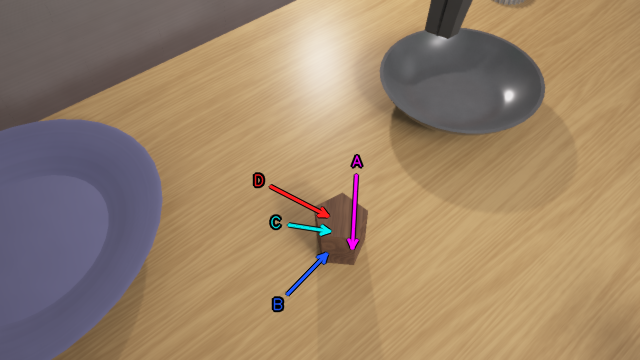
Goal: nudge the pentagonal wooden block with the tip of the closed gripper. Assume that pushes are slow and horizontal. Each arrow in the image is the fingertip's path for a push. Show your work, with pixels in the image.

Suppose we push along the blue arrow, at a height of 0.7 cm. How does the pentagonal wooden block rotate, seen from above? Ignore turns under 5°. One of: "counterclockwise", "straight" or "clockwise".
Center of mass: (340, 231)
Path: (287, 294) to (326, 254)
The line of the push goes through the center of mass.
That leaves almost no lever to turn it.
Answer: straight
